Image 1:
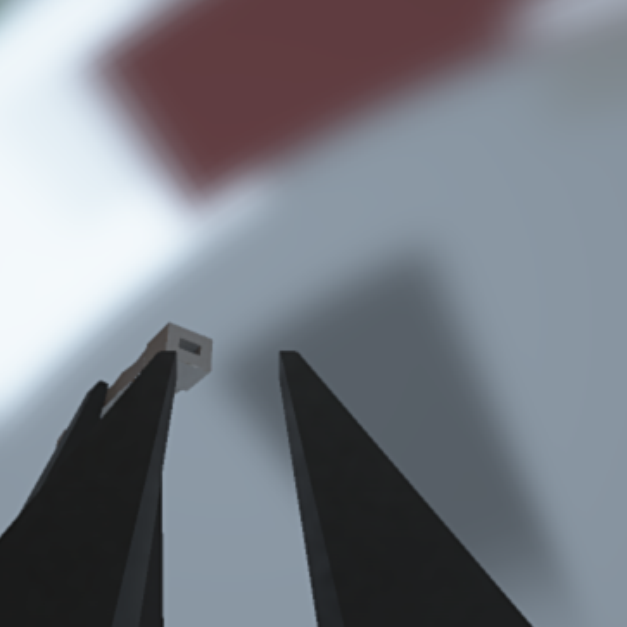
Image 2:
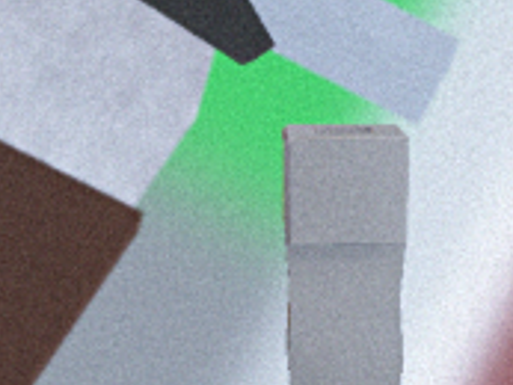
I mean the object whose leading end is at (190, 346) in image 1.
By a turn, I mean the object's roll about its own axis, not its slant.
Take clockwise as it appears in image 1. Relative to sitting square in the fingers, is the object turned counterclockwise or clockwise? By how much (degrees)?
Counterclockwise, 5°
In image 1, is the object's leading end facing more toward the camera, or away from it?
Toward
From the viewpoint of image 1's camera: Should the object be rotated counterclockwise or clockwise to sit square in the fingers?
Clockwise
